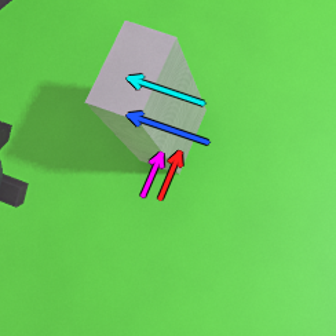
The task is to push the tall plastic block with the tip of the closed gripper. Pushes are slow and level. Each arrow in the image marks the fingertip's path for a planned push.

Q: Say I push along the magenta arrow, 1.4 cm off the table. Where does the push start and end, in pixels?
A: From (143, 195) to (161, 154)

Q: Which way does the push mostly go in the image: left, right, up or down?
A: up

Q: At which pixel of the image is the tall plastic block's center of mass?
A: (155, 106)

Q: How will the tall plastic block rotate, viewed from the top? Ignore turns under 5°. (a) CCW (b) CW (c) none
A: c
